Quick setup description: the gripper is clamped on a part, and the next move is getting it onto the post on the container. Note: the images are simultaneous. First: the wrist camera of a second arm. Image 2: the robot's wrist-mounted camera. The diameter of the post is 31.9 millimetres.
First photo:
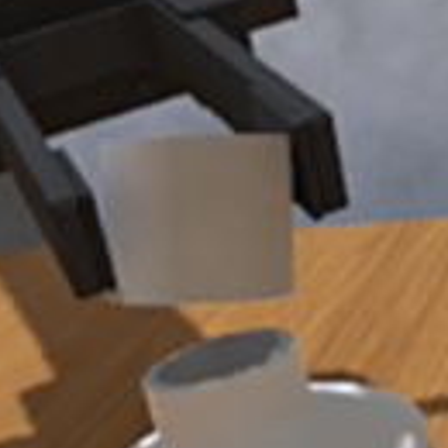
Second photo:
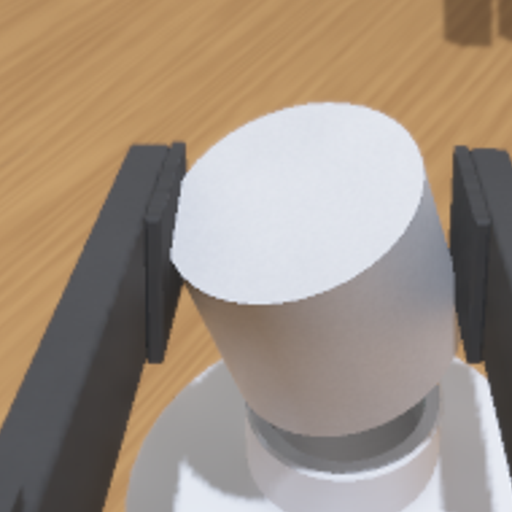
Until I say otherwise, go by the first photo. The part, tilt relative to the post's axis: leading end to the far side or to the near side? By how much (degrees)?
Near side, 9°
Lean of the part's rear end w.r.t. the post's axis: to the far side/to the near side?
Far side
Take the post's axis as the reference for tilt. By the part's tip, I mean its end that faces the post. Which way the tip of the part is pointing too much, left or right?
It points too much to the left.
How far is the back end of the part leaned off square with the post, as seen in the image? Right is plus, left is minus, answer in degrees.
15°
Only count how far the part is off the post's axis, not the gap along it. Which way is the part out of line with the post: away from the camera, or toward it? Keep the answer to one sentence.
It is out of line toward the camera.
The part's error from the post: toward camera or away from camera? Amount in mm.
Toward camera, 1.1 mm.
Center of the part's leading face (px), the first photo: (201, 296)
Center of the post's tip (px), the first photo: (218, 357)
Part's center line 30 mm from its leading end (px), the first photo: (194, 144)
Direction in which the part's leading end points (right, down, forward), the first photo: [0.04, 1.00, -0.02]
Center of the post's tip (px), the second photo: (345, 392)
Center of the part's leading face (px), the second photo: (347, 328)
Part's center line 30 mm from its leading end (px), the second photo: (295, 198)
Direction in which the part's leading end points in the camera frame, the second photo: [0.21, 0.78, 0.59]
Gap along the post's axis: 13.1 mm
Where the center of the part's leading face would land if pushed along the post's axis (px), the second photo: (344, 387)
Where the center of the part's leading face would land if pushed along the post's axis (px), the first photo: (219, 358)
